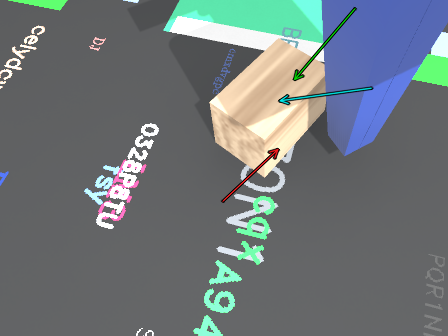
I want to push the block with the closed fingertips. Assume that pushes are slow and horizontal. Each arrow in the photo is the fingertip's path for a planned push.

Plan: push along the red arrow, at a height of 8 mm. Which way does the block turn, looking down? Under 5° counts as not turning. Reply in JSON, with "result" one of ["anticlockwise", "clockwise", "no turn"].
{"result": "anticlockwise"}
